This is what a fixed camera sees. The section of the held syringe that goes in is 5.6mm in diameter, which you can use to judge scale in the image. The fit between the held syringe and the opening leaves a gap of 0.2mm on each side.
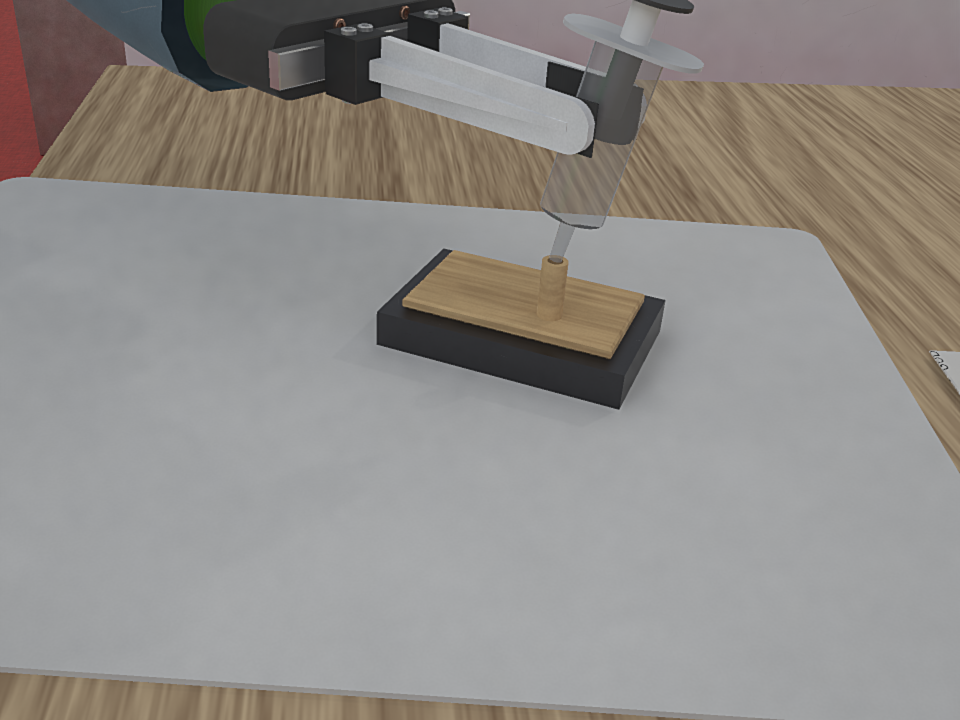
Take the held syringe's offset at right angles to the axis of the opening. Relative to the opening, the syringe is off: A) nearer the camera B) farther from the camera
A
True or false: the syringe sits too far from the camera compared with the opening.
False
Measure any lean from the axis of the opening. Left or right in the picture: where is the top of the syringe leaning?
Right
